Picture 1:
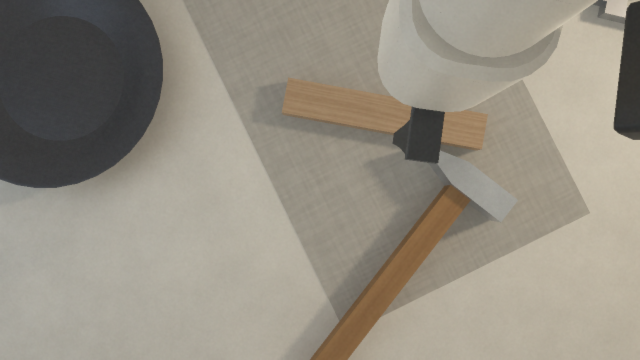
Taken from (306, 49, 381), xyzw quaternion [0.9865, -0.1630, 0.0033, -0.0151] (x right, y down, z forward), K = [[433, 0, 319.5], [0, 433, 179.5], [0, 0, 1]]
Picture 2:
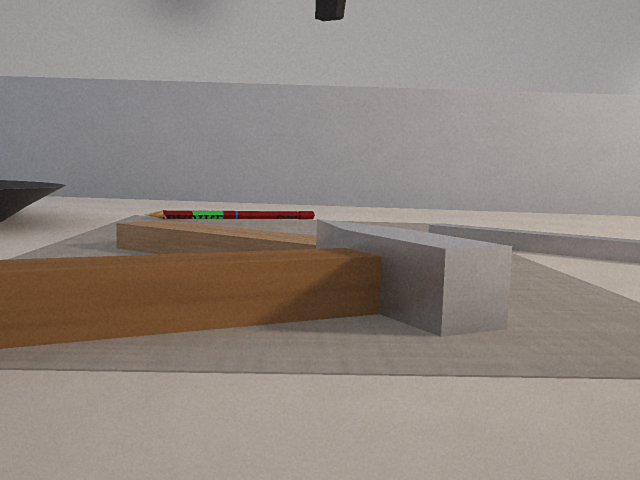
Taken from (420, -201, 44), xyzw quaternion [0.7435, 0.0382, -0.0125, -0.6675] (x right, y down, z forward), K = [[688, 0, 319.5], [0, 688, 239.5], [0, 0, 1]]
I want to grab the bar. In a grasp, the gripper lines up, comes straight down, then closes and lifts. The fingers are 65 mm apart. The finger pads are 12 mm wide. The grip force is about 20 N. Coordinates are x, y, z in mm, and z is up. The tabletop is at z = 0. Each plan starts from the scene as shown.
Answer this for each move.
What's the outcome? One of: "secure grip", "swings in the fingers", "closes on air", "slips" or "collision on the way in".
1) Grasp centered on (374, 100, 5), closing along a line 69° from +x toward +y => secure grip
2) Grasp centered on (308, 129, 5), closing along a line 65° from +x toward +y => secure grip
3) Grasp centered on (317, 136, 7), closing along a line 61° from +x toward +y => secure grip
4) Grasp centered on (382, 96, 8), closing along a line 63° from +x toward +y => secure grip
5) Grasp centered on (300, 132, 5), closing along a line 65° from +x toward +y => secure grip
